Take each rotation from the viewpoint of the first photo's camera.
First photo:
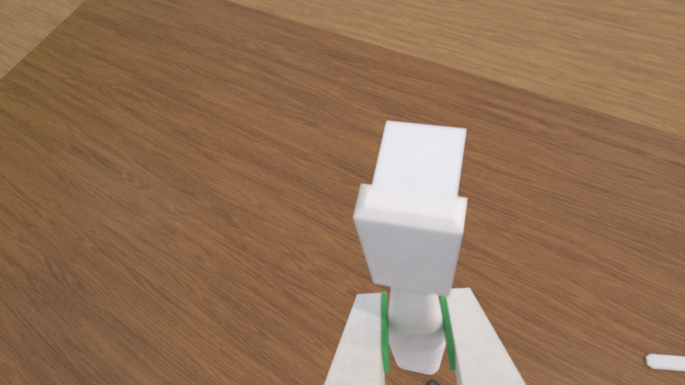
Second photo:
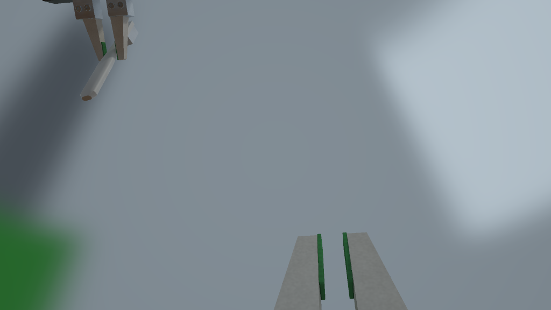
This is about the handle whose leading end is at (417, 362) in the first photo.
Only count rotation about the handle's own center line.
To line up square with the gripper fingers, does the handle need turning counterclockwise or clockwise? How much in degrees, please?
Counterclockwise, 14°

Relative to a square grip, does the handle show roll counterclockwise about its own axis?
No
